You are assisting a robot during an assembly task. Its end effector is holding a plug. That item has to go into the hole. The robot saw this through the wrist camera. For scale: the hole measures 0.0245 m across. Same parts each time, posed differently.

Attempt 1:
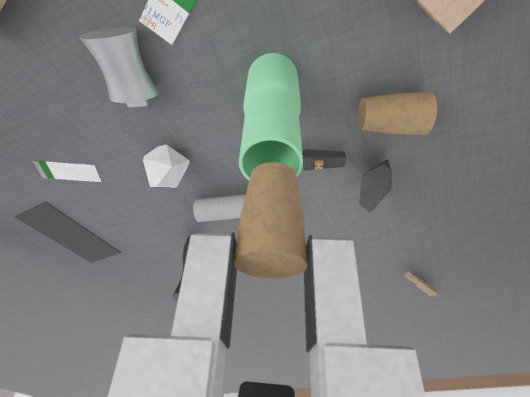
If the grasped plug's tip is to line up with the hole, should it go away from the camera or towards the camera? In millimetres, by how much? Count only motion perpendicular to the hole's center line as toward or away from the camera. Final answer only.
towards, 2.8 mm
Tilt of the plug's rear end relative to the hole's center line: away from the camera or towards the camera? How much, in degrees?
away, 11°
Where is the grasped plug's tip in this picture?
(273, 177)
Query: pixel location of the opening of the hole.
(270, 164)
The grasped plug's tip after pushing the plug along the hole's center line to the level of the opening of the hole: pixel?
(273, 169)

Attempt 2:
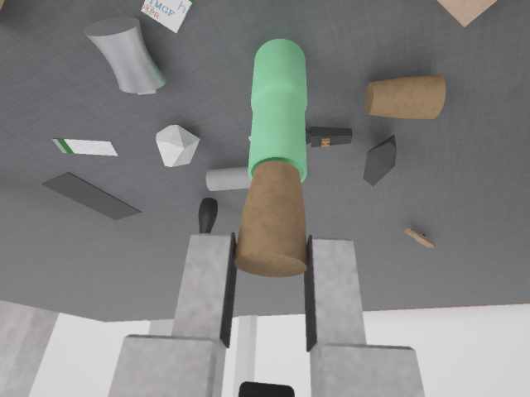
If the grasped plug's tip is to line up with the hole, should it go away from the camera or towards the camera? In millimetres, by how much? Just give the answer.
away, 11.9 mm
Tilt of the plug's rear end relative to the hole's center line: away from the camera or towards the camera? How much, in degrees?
away, 1°
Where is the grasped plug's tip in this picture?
(276, 174)
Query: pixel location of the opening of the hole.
(277, 173)
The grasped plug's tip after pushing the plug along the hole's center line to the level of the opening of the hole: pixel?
(277, 157)

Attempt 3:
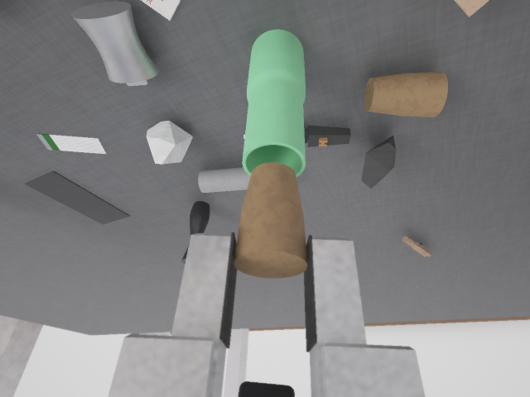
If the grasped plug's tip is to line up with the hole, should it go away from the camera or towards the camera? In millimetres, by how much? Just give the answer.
0.0 mm
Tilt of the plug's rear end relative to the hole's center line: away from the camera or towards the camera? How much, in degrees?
0°
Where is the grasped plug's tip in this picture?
(273, 177)
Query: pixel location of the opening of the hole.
(273, 164)
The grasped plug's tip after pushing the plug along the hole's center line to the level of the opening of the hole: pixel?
(273, 164)

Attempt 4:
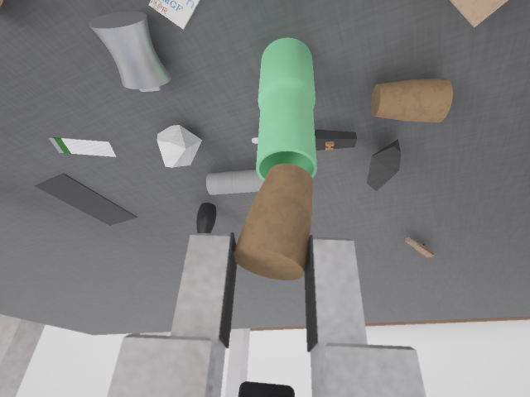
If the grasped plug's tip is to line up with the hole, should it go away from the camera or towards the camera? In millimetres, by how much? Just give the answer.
away, 5.3 mm
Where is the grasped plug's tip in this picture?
(290, 178)
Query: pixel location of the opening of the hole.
(286, 169)
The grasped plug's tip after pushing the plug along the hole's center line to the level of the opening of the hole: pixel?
(290, 161)

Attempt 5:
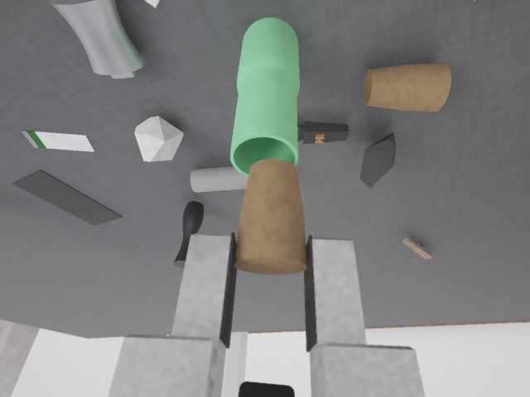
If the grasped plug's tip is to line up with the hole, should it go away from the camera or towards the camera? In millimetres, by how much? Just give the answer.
towards, 4.5 mm
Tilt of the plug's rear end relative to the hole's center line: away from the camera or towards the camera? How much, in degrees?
away, 8°
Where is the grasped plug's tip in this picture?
(273, 171)
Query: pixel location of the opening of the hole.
(264, 159)
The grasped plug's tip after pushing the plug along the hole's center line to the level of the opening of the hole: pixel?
(273, 166)

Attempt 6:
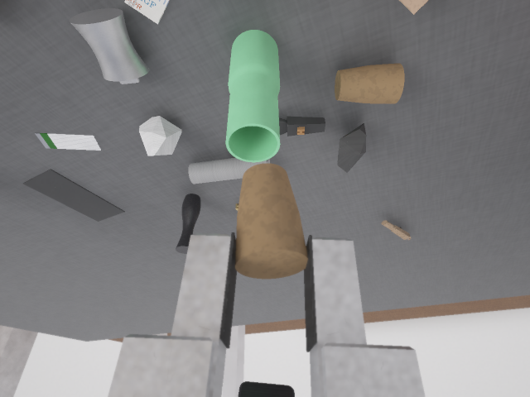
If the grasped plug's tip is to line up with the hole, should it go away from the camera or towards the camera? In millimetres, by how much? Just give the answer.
away, 10.0 mm
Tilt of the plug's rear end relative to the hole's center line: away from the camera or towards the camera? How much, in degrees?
towards, 1°
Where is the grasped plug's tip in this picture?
(265, 178)
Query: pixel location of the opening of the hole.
(253, 144)
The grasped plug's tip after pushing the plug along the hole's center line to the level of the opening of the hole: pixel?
(264, 129)

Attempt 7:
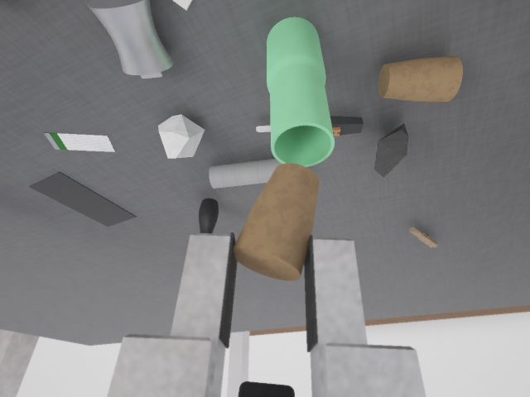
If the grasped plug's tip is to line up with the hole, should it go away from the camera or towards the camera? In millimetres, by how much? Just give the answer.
towards, 2.3 mm
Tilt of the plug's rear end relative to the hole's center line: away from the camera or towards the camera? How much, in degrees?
away, 1°
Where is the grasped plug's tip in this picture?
(296, 178)
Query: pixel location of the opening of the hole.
(302, 146)
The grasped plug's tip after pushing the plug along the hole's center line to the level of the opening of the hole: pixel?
(294, 151)

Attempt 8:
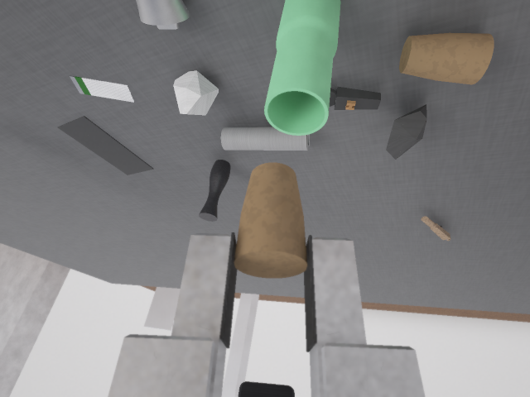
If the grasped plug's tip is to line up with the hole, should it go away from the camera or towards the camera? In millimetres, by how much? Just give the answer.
towards, 11.7 mm
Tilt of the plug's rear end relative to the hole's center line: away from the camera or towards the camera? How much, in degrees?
towards, 5°
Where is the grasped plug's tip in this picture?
(273, 177)
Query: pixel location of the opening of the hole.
(295, 113)
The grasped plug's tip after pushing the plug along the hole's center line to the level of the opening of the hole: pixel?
(281, 130)
